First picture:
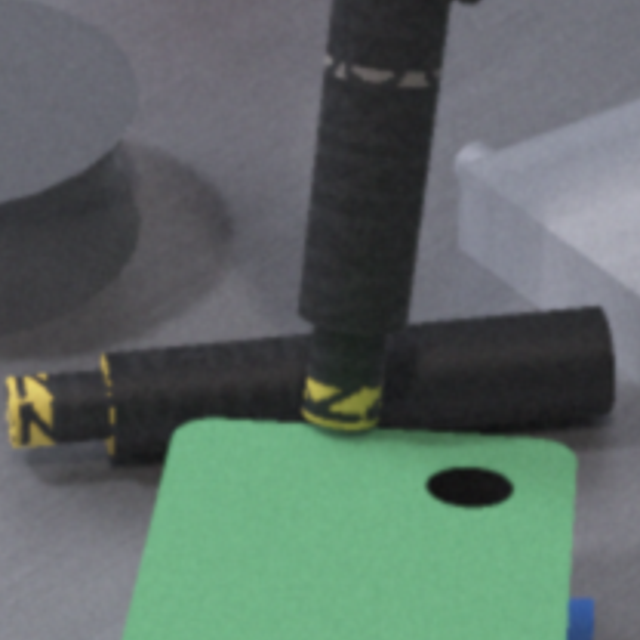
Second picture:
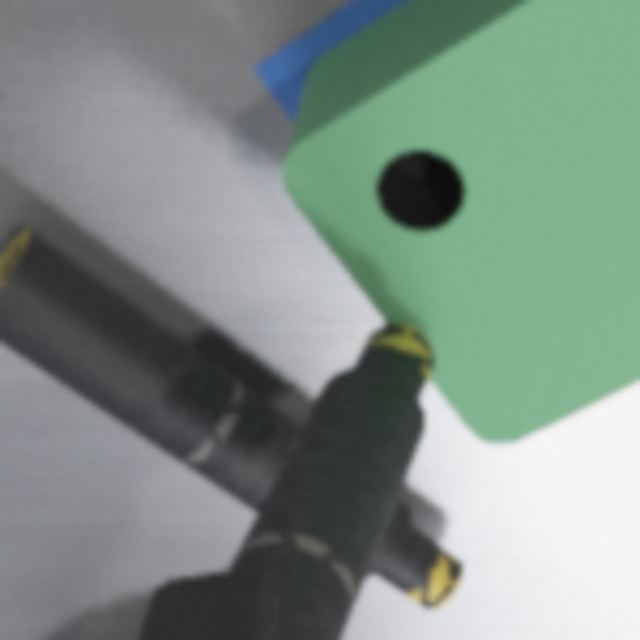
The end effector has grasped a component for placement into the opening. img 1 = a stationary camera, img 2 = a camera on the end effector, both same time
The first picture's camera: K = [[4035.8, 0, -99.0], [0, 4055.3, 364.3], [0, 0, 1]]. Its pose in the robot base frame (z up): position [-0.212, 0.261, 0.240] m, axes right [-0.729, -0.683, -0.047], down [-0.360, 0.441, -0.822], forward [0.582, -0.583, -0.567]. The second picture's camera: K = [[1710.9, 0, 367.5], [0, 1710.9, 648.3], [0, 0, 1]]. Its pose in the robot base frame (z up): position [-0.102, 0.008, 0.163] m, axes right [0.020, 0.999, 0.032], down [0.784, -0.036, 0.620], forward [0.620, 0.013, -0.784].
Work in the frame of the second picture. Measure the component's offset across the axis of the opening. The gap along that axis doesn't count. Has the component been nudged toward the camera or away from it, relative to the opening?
Away from it
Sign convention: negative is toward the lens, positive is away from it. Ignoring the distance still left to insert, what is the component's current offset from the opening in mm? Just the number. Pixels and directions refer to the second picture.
16
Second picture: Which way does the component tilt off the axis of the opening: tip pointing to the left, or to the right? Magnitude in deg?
Right, 11 deg
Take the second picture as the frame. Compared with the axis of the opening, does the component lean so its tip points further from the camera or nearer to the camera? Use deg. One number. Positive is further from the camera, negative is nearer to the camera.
-3
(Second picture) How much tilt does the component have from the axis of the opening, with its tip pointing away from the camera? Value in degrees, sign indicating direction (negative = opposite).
-3
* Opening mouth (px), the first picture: (469, 487)
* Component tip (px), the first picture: (340, 417)
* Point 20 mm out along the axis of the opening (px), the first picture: (478, 288)
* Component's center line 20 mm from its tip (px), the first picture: (365, 211)
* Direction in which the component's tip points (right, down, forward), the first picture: [-0.09, 0.95, 0.29]
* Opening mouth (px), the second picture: (420, 191)
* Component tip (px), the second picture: (400, 353)
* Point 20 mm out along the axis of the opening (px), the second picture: (405, 312)
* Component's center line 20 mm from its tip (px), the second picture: (340, 483)
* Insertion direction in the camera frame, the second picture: [0.09, -0.68, 0.73]
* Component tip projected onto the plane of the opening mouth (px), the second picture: (401, 348)
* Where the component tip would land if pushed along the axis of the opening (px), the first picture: (339, 425)
